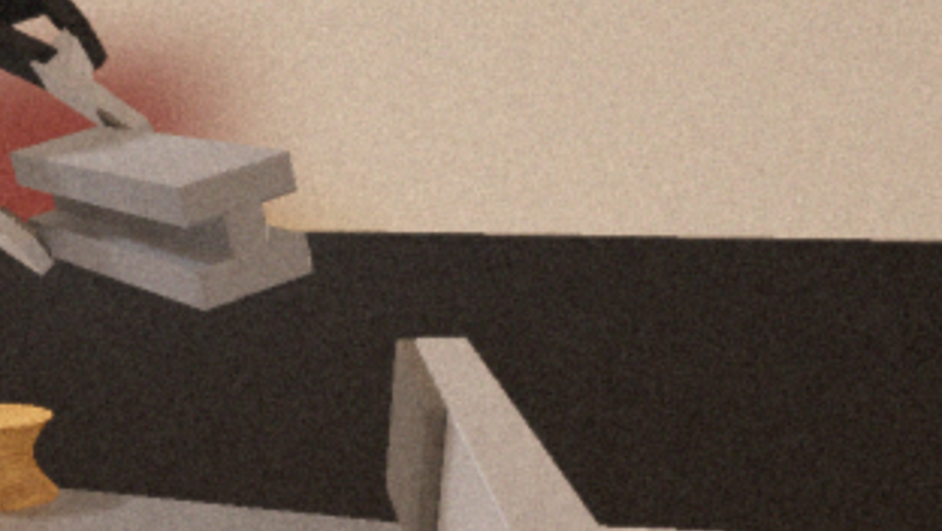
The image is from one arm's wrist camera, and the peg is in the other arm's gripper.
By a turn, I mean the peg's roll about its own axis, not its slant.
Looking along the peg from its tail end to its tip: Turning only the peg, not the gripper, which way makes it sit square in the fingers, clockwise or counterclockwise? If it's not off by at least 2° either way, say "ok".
Clockwise

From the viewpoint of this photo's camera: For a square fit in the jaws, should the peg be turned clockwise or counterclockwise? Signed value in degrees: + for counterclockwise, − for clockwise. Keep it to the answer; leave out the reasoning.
28
